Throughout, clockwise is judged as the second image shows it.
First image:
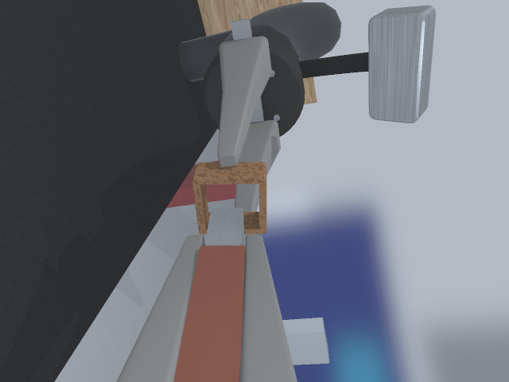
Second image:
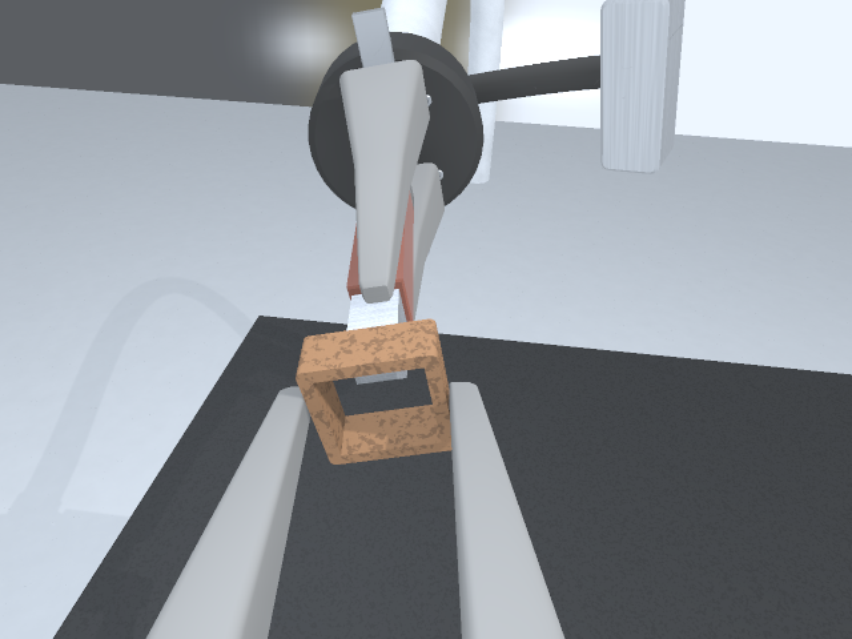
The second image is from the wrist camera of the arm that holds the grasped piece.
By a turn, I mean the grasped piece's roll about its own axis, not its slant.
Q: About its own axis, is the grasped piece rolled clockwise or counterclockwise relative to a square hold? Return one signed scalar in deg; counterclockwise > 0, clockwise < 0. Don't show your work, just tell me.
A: +7.5
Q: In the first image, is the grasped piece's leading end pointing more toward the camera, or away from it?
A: toward
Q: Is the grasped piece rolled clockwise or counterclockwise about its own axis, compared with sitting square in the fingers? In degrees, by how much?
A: counterclockwise, 7.5°
